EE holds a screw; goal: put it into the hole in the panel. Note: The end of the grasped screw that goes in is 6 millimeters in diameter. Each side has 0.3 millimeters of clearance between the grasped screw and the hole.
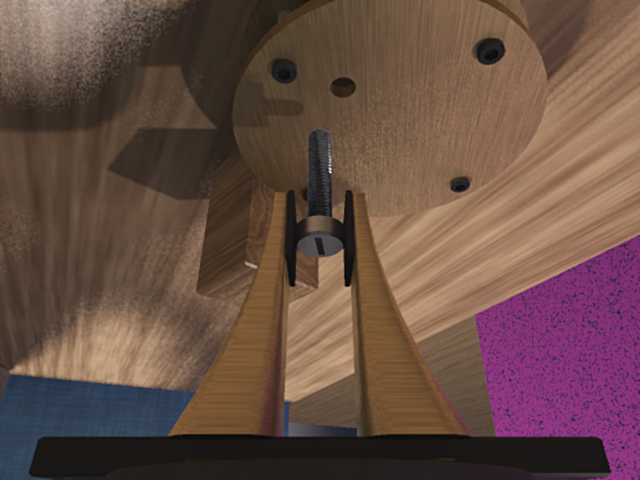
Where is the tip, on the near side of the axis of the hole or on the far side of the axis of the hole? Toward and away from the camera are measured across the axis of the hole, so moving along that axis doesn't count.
Far side
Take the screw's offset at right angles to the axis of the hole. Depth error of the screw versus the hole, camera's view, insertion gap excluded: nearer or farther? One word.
farther
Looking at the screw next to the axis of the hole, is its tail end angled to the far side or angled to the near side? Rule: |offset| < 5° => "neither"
neither
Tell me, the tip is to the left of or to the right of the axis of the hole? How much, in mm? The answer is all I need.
Left, 6.2 mm
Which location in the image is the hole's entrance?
[343, 87]
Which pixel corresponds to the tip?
[319, 136]
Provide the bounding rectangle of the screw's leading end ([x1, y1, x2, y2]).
[308, 128, 331, 143]
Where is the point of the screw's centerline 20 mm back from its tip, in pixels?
[319, 199]
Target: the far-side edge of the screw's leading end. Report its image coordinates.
[320, 143]
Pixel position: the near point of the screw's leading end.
[319, 128]
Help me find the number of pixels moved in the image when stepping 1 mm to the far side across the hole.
3.1
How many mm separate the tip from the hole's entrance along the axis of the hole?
9.6 mm
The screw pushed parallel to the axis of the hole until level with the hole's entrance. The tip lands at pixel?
[319, 109]
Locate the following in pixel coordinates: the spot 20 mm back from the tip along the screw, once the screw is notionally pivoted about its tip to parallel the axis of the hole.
[319, 199]
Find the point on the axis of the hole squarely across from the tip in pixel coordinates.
[344, 114]
